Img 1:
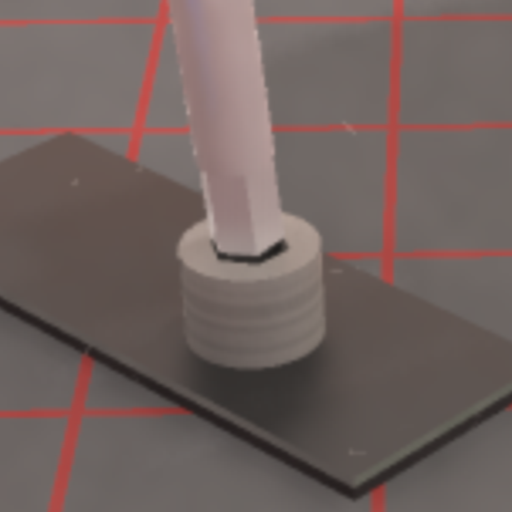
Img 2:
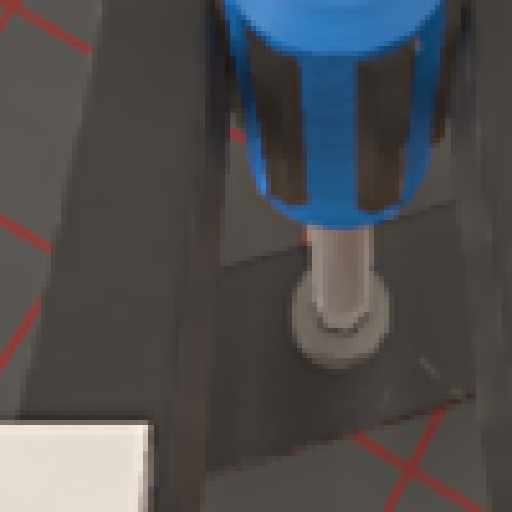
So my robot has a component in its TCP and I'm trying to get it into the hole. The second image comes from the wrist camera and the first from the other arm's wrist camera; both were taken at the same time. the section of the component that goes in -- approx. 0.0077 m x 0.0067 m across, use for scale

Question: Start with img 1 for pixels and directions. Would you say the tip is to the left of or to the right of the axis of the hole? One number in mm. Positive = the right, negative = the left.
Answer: 0
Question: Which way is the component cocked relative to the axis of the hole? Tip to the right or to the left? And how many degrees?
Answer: 4° right
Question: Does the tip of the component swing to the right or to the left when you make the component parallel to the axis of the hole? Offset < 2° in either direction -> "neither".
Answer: left
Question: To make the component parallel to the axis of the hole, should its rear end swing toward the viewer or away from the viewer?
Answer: away
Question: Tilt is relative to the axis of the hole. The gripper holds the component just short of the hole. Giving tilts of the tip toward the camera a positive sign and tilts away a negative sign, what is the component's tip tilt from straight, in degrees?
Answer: -5°
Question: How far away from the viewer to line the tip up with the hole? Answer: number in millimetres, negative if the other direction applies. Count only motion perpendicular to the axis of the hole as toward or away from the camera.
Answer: 0
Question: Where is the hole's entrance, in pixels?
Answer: (249, 244)
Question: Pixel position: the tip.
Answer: (247, 238)
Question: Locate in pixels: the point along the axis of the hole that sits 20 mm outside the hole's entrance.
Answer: (237, 64)
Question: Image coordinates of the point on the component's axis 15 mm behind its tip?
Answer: (228, 112)
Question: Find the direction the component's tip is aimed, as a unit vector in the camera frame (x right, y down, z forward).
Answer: [0.04, 0.79, 0.62]
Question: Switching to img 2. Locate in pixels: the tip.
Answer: (341, 306)
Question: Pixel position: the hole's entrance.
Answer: (341, 308)
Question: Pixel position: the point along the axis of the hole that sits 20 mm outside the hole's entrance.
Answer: (349, 283)
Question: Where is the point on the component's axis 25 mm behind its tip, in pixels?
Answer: (340, 255)
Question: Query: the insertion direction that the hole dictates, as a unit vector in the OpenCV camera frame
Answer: [0.00, 0.39, 0.92]
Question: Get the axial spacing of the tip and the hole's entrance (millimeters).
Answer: 1
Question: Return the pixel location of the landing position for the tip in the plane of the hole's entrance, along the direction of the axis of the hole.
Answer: (341, 307)
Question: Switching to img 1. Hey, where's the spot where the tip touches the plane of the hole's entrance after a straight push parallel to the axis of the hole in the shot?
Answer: (248, 245)
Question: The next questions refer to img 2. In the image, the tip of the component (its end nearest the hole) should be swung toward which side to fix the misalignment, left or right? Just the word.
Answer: left
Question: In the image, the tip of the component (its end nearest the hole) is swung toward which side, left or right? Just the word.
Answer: right
